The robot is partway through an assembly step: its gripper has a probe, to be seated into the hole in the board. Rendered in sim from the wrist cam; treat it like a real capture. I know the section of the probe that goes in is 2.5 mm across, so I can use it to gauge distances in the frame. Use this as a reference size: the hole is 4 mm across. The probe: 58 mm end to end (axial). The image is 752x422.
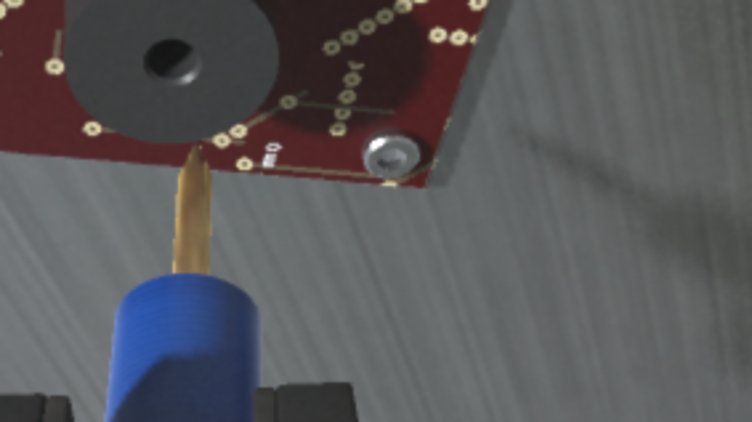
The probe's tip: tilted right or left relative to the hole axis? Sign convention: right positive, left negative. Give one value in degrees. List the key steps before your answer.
Tip at (197, 145)
20 mm back along its center line: (187, 342)
If it were straight, that would be at (212, 341)
The difference has a component of 24.6 px left
At about 15.27 px/mm, that's 24.6 / 15.27 = 1.6 mm
Its tail end leans asin(1.6 / 20) = 5° that way, so its tip points right
=> +5
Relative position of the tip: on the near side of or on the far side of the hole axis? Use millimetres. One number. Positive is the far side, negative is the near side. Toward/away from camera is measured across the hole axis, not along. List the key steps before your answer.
Tip at (197, 145), hole at (172, 62)
Gap along the axis ≈ 10.8 mm
Pushed straight in, it lands at (190, 60)
Its miss has a component of 1.4 px to the near side
Scale that way ≈ 9.82 px/mm
Offset = 1.4 / 9.82 = 0.1 mm
=> -0.1
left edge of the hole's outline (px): (148, 64)
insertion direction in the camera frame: [-0.14, -0.67, 0.73]
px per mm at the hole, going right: 12.4
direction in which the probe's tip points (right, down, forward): [-0.06, -0.67, 0.74]
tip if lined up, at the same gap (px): (178, 148)
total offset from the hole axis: 1.4 mm
